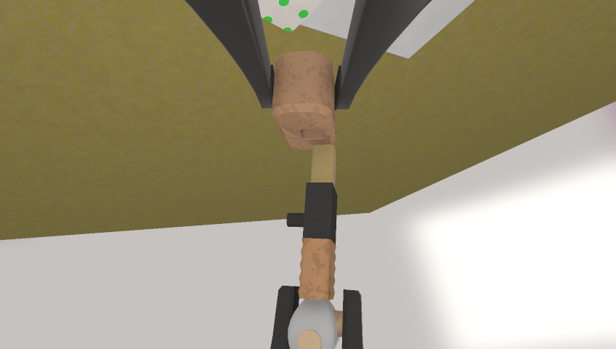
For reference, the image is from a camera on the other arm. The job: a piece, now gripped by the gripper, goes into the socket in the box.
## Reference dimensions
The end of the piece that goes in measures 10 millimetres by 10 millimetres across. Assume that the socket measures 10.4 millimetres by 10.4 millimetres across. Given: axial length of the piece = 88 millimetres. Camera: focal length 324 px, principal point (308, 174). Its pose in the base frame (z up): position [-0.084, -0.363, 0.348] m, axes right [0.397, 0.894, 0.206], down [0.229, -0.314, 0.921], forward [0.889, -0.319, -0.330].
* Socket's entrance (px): (313, 134)
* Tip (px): (324, 148)
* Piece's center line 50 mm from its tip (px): (319, 260)
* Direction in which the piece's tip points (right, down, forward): [0.06, -0.94, 0.33]
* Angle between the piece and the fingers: 0°
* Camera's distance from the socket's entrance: 14.2 cm
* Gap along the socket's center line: 2 mm
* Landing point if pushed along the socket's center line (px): (324, 143)
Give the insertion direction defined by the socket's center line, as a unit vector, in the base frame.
[0.06, 0.23, -0.97]
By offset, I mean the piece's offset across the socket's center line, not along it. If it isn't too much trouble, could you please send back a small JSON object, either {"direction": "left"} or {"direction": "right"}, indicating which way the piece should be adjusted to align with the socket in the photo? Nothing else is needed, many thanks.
{"direction": "left"}
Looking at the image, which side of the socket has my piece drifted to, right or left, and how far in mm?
Right, 5 mm
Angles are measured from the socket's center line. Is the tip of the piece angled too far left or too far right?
Too far right
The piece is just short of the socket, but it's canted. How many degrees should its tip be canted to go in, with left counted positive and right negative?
+2°
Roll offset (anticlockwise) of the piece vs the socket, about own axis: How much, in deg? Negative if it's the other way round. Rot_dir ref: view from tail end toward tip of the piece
2
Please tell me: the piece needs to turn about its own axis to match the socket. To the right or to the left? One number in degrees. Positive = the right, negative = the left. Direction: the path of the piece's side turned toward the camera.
2
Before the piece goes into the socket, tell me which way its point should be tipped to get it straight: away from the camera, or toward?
Toward
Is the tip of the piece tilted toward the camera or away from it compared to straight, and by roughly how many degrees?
Away from the camera, 2°
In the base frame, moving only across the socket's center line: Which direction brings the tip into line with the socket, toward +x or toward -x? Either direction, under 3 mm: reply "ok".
-x
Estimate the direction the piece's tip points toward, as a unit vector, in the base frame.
[0.10, 0.25, -0.96]
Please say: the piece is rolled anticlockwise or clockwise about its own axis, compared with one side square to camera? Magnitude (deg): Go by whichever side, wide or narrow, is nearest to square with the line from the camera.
Anticlockwise, 9°
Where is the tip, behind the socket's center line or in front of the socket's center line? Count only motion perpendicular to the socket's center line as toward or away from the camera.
Behind
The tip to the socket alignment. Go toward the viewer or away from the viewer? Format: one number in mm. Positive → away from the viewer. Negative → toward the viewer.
-11
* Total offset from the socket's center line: 12 mm
